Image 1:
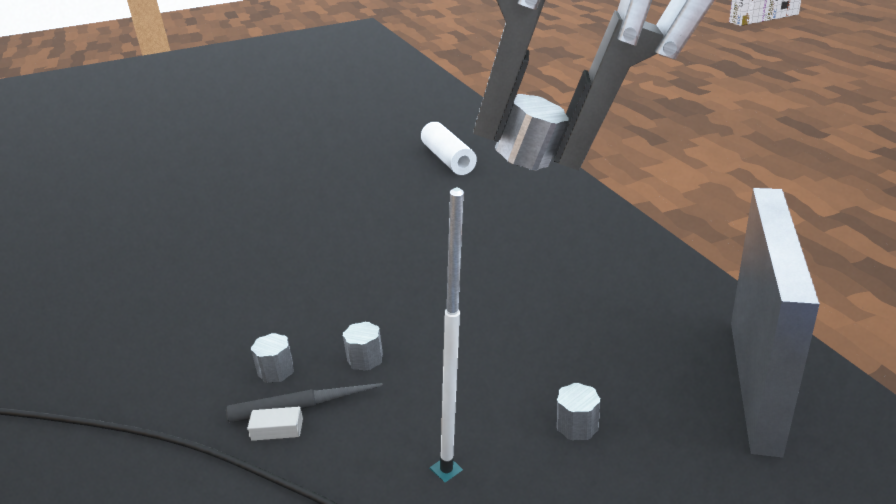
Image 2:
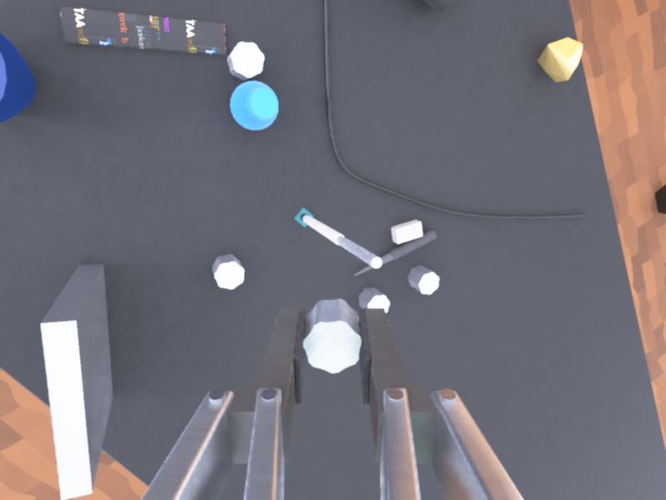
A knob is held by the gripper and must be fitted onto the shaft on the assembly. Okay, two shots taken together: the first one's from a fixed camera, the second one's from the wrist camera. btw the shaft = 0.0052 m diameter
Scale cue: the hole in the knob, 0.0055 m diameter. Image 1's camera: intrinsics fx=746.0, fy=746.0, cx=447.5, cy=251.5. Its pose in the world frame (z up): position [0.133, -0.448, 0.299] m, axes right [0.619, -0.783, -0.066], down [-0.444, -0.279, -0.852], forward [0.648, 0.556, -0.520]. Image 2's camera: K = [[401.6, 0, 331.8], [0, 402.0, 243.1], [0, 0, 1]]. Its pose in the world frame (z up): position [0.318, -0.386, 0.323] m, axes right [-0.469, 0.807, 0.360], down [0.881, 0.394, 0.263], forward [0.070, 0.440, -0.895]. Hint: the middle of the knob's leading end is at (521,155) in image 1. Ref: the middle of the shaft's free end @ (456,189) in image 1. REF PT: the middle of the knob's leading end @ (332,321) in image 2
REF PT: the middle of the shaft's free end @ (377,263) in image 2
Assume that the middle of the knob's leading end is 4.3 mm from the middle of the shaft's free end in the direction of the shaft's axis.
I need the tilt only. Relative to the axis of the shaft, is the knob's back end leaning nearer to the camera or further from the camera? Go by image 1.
Further

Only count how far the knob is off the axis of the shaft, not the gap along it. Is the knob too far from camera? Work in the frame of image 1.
Yes

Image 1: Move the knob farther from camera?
No

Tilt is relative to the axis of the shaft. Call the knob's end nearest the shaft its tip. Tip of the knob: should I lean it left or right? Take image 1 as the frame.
Right.

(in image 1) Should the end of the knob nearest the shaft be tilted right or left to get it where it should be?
right

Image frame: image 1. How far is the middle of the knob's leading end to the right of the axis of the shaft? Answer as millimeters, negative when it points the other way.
24.2

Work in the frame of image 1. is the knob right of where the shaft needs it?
yes
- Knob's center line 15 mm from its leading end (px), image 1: (535,121)
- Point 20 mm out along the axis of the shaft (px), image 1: (458,143)
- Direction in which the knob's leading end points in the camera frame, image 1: [-0.29, 0.78, 0.55]
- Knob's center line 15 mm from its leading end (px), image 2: (332,339)
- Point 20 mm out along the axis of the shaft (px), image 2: (396,274)
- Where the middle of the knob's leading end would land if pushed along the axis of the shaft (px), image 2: (330,318)
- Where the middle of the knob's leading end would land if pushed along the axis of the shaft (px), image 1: (520,164)

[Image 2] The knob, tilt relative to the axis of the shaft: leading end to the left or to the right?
Right

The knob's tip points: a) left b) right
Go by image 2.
b
